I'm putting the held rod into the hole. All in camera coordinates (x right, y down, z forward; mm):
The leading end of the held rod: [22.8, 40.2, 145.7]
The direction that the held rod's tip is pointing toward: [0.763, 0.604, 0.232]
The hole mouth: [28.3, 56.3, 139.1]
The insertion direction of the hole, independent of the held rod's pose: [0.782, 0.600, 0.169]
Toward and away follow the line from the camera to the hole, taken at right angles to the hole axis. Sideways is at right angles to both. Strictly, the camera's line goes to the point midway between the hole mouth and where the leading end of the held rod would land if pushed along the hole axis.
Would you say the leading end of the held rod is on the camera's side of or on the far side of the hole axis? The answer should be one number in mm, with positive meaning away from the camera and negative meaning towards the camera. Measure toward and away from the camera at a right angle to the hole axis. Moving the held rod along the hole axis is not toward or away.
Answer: +7.2
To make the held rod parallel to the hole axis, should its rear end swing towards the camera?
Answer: no
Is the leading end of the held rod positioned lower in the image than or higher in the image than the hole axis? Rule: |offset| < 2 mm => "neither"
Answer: higher
